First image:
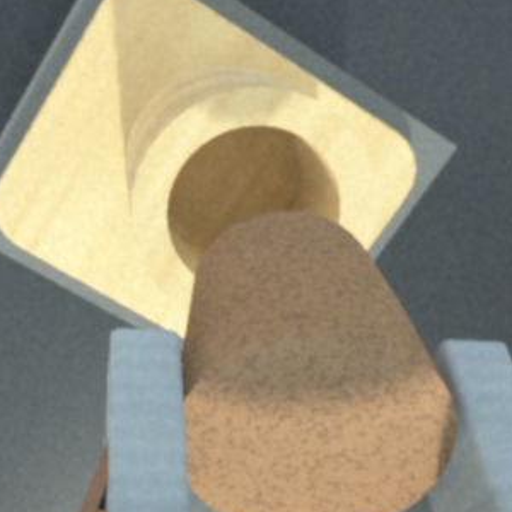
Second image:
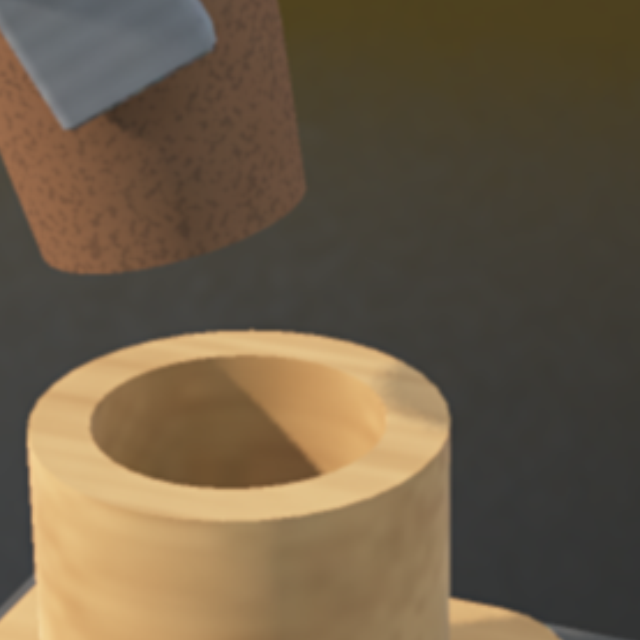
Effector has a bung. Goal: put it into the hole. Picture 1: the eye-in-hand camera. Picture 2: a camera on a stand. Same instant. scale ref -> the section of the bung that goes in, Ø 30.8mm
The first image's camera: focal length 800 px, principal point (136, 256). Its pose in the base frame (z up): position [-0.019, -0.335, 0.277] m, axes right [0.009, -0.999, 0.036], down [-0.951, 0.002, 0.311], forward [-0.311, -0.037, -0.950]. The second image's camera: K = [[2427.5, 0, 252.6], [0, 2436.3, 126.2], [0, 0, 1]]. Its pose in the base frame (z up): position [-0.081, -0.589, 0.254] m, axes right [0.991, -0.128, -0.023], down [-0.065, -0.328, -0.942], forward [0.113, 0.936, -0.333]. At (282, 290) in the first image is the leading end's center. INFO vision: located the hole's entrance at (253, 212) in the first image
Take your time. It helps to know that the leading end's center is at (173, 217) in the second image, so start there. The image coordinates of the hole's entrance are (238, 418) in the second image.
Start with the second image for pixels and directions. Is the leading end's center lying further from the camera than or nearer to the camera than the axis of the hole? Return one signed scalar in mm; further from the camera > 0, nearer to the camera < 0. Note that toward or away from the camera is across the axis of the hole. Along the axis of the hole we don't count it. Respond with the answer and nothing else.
-1.3
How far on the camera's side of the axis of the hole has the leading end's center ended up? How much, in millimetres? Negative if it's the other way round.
+1.3
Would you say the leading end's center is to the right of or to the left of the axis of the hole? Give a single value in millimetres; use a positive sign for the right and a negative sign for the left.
-6.0
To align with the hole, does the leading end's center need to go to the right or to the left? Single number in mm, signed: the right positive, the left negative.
+6.0
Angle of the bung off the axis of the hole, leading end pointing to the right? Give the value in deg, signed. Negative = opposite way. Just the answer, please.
+12.6
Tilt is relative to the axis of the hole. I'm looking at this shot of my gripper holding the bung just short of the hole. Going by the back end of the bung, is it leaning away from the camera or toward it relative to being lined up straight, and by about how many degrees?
Away from the camera, 3.5°
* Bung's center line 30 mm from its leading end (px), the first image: (309, 425)
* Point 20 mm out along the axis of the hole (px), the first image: (276, 246)
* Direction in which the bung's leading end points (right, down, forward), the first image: [0.05, -0.50, 0.86]
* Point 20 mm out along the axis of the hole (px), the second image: (233, 240)
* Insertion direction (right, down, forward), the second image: [0.02, 0.94, 0.33]
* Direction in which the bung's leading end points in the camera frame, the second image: [0.24, 0.93, 0.27]
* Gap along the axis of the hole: 23.1 mm
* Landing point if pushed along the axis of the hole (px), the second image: (181, 425)
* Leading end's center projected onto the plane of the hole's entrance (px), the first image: (255, 245)
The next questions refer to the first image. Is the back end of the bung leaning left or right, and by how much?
Left, 4.7°
